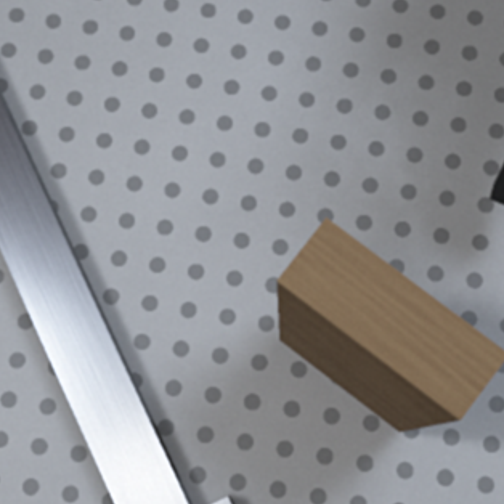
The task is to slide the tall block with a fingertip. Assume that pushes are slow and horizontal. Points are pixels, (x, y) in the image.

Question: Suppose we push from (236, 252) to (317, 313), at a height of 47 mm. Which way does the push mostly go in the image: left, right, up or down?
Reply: right

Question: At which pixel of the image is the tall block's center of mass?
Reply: (369, 345)

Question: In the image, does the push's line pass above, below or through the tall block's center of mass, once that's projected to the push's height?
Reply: Through it

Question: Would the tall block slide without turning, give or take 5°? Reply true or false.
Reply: true
